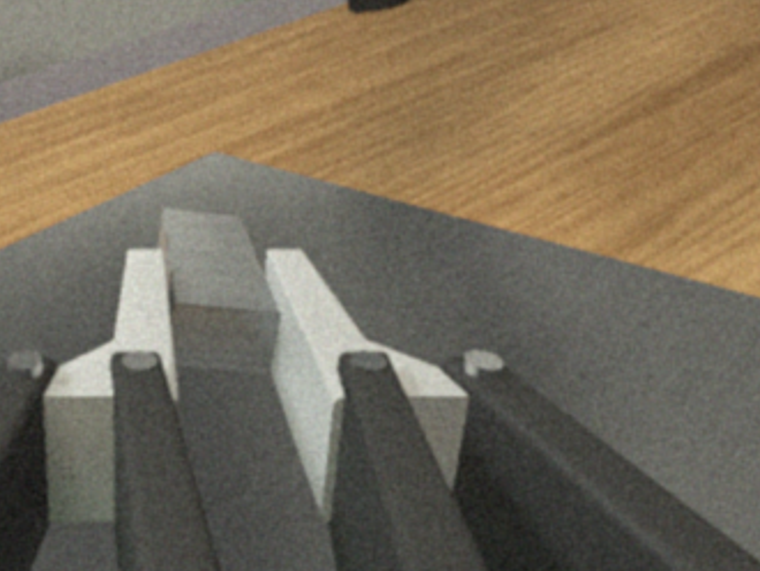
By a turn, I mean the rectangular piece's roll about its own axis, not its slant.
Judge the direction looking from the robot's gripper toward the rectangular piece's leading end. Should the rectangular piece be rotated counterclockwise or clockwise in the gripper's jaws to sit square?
counterclockwise
